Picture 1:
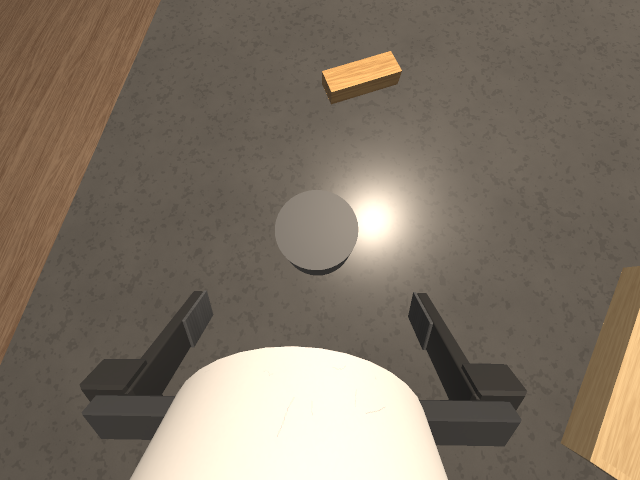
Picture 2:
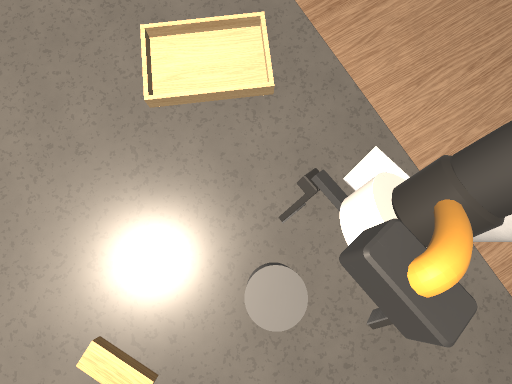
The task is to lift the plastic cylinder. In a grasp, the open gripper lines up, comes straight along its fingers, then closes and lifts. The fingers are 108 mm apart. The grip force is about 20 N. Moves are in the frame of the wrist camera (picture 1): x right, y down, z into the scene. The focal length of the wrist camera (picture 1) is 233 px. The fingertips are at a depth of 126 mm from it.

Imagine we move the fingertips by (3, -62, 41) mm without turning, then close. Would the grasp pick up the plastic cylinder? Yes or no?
No
